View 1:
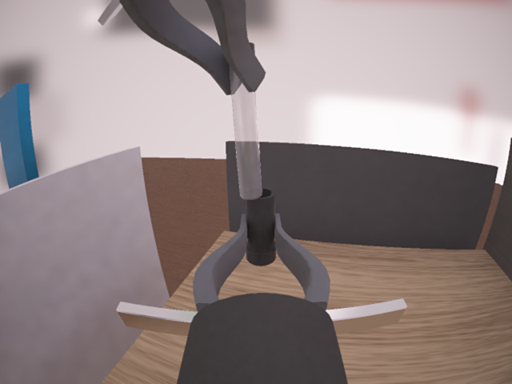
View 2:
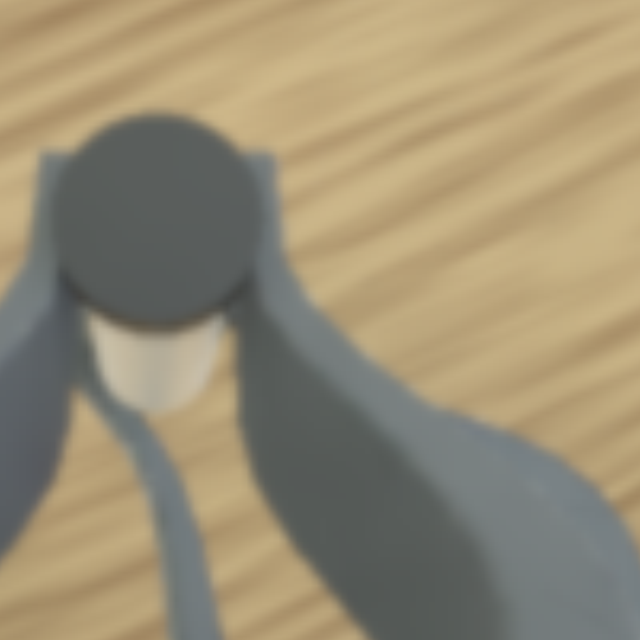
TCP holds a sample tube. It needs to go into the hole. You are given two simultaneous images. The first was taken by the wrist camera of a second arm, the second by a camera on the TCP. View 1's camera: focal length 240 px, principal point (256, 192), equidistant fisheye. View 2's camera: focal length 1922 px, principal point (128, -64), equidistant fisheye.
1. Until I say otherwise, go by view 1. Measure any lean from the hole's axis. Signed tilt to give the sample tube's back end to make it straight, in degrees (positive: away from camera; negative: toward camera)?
-3°
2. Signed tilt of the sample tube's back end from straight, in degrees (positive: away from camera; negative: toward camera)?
+3°
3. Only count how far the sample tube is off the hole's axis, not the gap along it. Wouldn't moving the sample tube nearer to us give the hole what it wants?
No
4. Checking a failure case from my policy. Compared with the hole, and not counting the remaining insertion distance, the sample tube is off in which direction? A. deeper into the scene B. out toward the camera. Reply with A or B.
B
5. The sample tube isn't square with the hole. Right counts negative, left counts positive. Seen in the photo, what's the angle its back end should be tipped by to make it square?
-3°
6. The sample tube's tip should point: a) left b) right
a
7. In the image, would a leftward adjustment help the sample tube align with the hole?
No
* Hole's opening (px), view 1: (260, 192)
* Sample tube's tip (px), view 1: (251, 196)
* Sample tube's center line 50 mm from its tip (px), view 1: (244, 110)
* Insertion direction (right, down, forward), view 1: [0.02, 0.92, 0.39]
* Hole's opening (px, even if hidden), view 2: (160, 289)
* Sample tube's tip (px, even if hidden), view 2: (155, 358)
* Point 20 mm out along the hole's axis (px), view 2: (173, 261)
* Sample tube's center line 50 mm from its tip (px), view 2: (156, 293)
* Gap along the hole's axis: 1 mm
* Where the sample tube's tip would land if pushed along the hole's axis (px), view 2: (155, 358)
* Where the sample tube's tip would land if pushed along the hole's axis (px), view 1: (251, 196)
